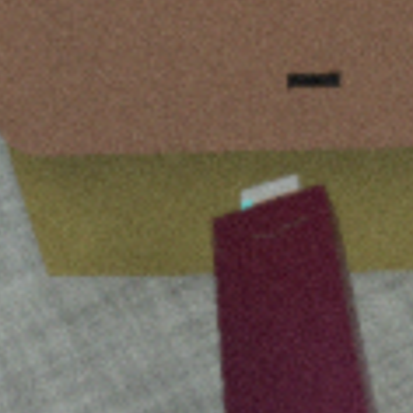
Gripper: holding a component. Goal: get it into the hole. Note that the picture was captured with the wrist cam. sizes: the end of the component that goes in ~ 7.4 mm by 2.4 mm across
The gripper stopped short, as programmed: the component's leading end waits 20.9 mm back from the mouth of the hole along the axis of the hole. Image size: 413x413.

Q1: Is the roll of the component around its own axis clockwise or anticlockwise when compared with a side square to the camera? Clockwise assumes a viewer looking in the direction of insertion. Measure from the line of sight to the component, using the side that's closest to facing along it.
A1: anticlockwise
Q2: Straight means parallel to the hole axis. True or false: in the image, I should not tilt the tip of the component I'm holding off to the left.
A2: True
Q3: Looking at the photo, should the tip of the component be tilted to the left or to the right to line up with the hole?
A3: To the right.
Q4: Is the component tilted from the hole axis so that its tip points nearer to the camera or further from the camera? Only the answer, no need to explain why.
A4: further
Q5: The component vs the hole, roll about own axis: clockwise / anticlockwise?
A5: anticlockwise
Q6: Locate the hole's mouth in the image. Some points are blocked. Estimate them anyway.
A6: (313, 80)
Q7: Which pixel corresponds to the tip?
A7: (271, 189)
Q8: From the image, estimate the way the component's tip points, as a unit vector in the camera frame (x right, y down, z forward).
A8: [-0.14, -0.66, 0.74]
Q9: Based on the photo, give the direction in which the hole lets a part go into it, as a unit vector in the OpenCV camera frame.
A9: [-0.03, -0.68, 0.73]
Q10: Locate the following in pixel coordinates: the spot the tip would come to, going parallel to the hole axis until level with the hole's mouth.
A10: (274, 86)
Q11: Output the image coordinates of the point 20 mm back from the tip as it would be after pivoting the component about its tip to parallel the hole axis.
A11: (268, 314)
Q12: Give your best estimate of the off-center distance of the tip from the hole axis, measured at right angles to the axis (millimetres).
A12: 5.6
